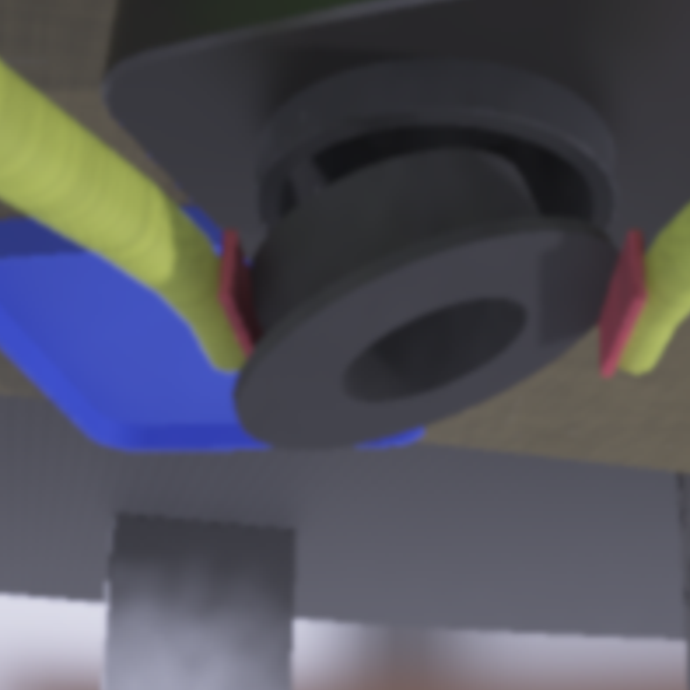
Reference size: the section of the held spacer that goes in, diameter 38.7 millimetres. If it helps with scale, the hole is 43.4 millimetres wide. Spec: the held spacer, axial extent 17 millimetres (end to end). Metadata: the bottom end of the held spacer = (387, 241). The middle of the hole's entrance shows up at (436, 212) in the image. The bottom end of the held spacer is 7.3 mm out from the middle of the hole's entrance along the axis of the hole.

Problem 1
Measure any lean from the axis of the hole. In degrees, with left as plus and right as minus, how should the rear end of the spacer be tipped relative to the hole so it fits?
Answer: +22°
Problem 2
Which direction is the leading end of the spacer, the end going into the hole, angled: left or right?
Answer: left
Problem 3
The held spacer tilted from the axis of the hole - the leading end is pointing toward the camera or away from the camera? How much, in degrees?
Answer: 1° away
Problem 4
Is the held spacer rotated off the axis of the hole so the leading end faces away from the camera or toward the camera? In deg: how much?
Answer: 1° away
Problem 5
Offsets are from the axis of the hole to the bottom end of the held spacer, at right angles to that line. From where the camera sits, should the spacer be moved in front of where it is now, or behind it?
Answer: behind
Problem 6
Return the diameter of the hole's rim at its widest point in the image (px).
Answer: 316
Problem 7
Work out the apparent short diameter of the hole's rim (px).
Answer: 157
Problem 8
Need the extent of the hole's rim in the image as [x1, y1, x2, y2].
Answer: [277, 124, 594, 281]
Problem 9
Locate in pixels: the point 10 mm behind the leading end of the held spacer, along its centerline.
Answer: (415, 305)
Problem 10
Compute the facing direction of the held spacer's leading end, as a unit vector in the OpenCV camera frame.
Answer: [-0.37, -0.88, 0.29]
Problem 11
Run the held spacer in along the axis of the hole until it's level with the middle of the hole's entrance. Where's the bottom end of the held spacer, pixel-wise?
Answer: (388, 194)
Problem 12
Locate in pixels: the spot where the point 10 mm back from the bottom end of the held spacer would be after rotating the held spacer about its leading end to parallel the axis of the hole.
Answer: (386, 310)
